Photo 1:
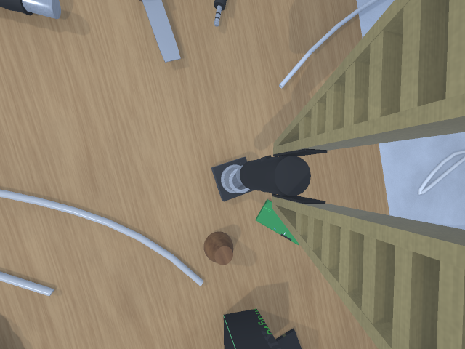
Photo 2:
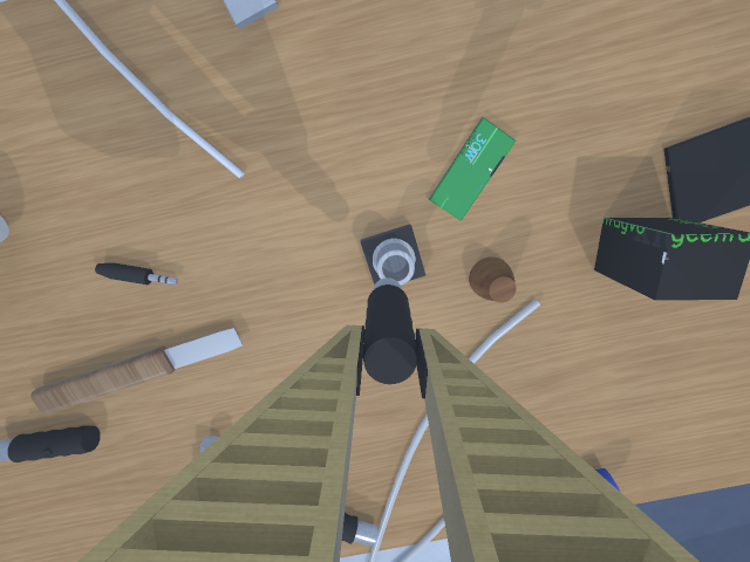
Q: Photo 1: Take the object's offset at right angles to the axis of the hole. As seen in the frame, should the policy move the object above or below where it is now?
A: Below
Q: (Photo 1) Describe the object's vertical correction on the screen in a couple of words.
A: Move it down
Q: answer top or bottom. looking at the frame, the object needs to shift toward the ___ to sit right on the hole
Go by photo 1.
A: bottom
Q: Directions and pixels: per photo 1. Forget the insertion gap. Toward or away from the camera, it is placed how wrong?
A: Too much toward the camera
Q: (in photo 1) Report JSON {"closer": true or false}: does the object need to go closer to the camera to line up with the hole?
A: {"closer": false}
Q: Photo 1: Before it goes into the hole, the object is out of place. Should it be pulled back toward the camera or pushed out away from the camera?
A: Pushed out
